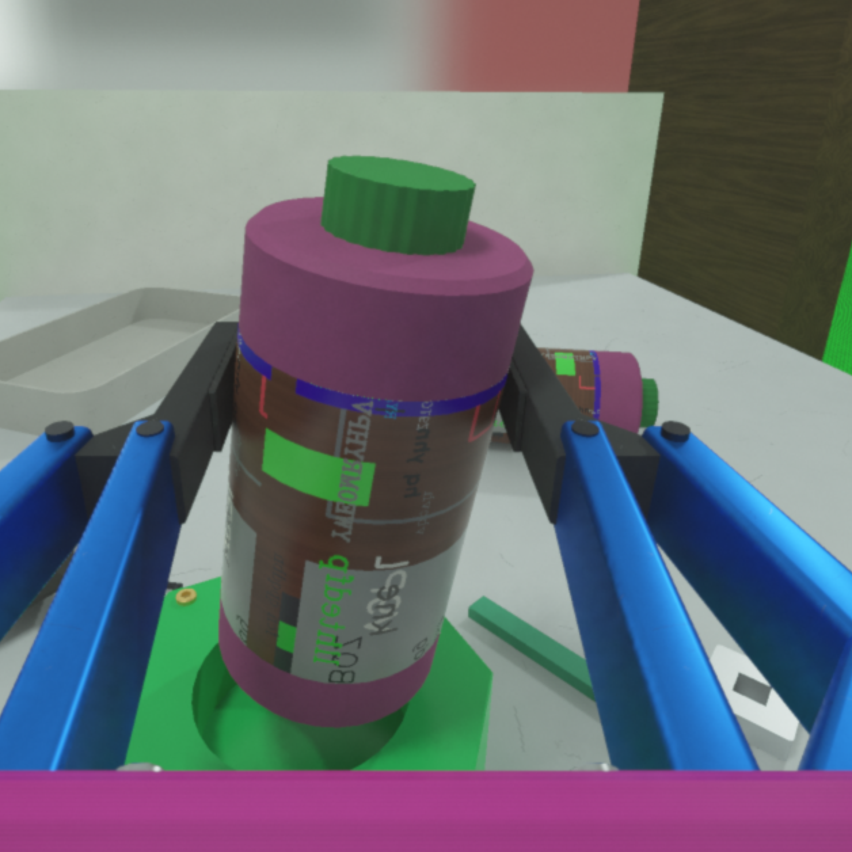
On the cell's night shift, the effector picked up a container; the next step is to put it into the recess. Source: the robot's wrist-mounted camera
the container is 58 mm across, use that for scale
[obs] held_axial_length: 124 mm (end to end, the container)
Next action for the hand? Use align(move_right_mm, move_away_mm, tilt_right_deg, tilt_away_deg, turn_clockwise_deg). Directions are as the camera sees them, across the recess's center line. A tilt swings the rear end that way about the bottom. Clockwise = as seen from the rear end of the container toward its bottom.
align(-7.1, -0.7, -7, 5, 0)

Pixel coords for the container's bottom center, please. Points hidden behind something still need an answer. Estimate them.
(327, 632)

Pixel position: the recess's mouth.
(302, 680)

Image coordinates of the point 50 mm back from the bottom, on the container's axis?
(351, 481)

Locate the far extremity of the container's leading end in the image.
(324, 560)

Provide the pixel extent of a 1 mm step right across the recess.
3.6

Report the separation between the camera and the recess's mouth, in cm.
20.8 cm

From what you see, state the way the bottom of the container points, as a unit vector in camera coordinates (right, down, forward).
[-0.14, 0.90, 0.42]

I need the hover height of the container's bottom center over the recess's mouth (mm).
15.8 mm

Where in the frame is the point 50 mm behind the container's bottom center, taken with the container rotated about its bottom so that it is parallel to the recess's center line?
(323, 470)

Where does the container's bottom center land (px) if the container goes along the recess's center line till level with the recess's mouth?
(328, 676)
